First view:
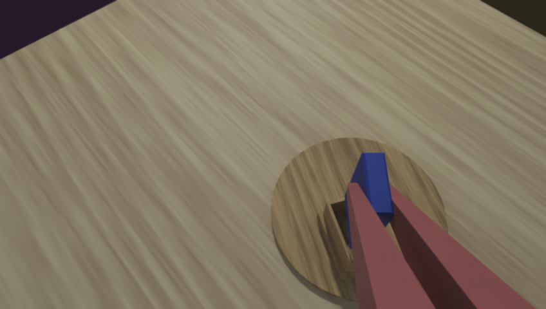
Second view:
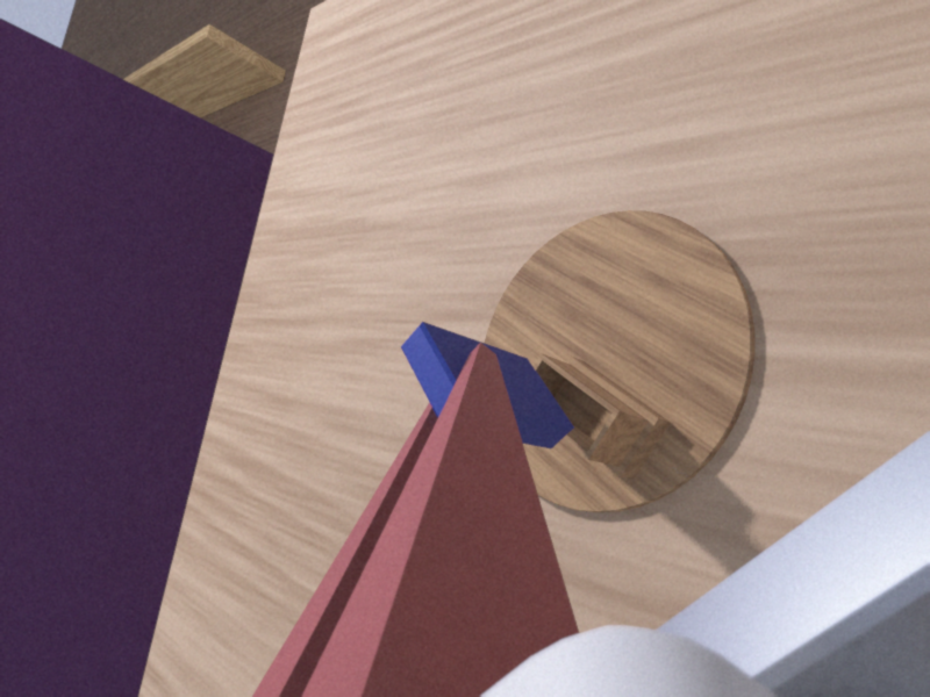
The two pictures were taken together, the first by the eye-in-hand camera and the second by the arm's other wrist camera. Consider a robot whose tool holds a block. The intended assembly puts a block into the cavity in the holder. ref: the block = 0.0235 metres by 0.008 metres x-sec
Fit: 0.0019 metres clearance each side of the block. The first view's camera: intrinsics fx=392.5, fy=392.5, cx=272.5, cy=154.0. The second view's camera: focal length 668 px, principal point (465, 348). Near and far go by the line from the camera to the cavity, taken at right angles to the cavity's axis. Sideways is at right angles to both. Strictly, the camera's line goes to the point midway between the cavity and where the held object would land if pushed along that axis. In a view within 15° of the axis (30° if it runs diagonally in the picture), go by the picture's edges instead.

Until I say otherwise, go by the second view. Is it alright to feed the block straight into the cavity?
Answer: No. Turn the block 16° counterclockwise, as seen from its tail end. Shift the block 1.4 mm toward the top of the picture. Then push it straight in.
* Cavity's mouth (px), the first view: (353, 227)
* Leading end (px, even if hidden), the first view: (356, 222)
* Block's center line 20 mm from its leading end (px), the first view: (365, 204)
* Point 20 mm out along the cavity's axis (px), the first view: (361, 210)
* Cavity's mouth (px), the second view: (563, 403)
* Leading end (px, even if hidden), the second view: (540, 402)
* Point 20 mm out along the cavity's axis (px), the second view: (516, 389)
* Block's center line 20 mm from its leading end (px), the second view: (490, 388)
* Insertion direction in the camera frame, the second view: [0.67, 0.23, 0.71]
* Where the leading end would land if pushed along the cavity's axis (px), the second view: (564, 409)
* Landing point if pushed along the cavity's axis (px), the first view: (351, 230)

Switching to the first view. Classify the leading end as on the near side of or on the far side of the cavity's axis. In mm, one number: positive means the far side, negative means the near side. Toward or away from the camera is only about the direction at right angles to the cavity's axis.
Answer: -1.6

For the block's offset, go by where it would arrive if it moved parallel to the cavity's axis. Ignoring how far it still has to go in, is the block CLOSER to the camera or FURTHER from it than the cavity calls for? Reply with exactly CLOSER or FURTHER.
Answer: CLOSER
